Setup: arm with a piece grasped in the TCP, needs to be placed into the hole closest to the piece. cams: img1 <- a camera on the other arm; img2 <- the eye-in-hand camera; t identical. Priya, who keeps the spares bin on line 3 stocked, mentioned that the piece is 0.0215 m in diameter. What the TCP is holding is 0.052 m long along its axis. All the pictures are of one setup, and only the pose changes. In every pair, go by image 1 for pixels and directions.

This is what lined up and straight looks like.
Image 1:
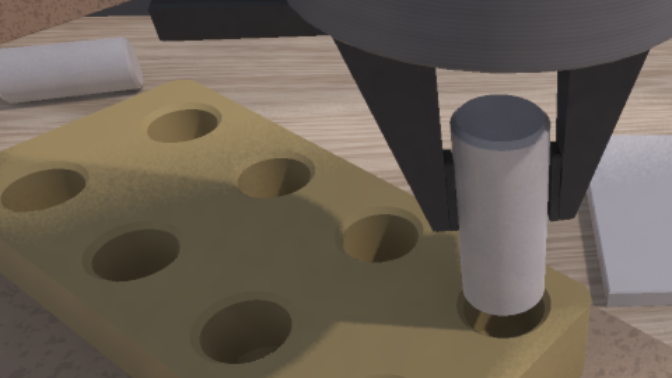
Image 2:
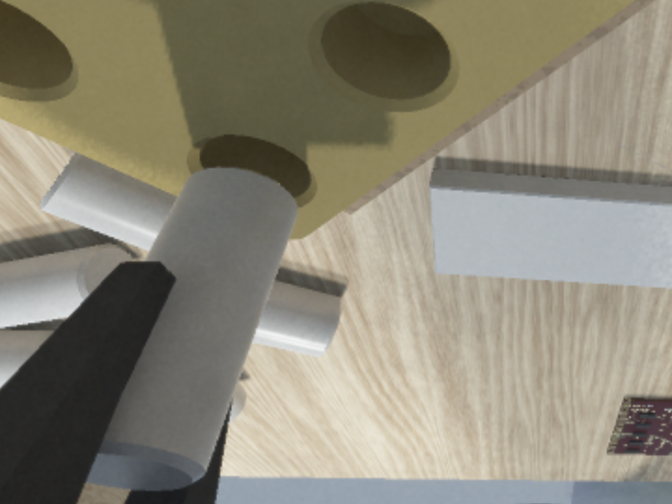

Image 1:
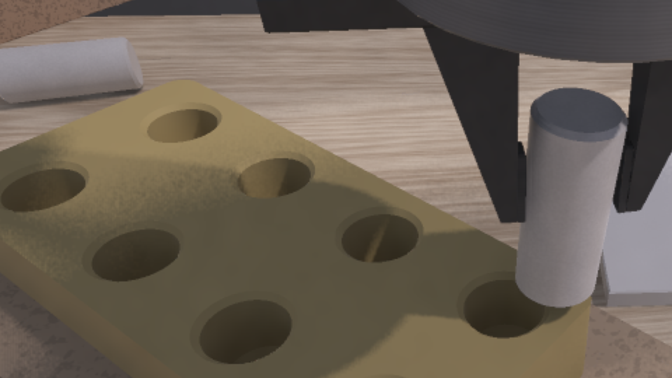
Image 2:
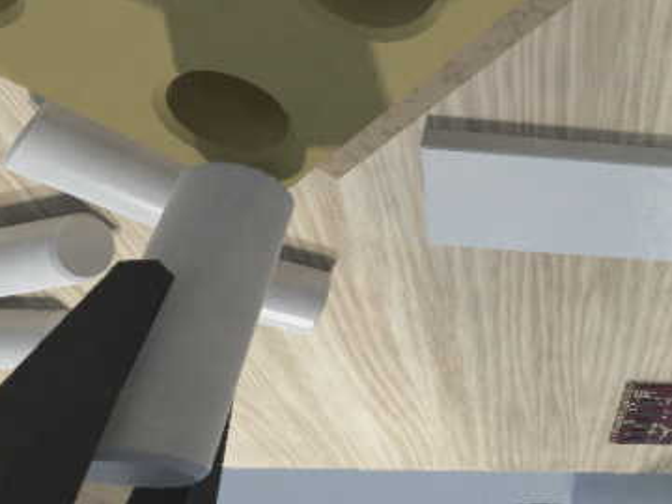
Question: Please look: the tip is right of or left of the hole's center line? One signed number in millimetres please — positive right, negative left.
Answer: 13.6
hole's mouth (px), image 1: (504, 303)

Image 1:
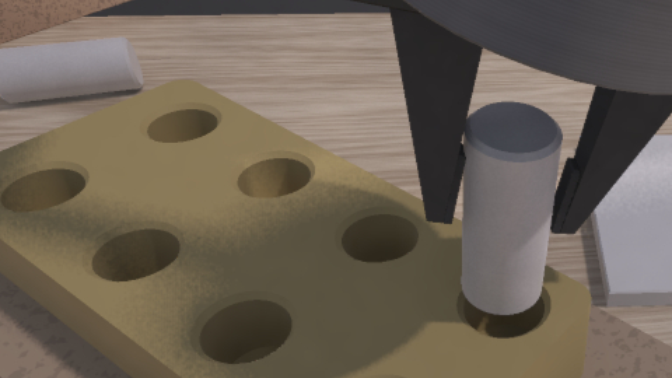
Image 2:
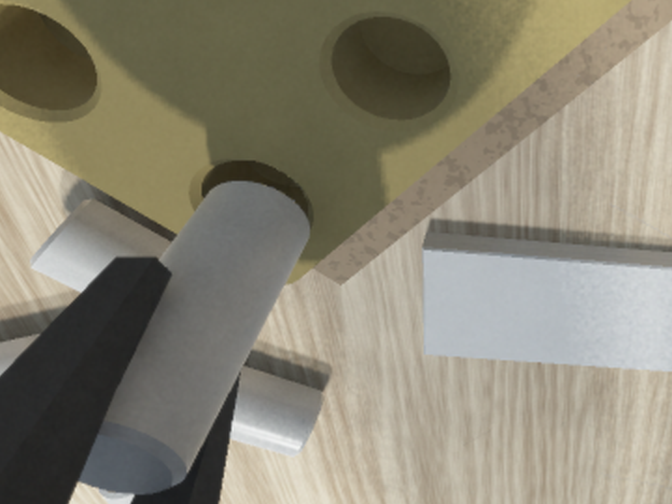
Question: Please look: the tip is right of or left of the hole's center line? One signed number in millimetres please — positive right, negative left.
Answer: -0.6
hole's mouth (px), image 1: (504, 303)
